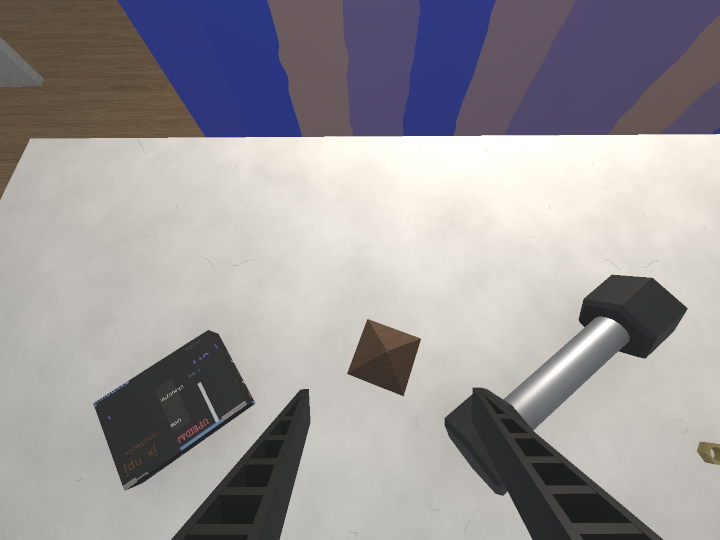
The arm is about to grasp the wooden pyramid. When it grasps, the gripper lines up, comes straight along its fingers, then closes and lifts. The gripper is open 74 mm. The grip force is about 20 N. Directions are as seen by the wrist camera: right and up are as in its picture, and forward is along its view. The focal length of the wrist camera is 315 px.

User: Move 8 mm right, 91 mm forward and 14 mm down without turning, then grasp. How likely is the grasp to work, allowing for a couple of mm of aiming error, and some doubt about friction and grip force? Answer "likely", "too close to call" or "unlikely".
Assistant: unlikely
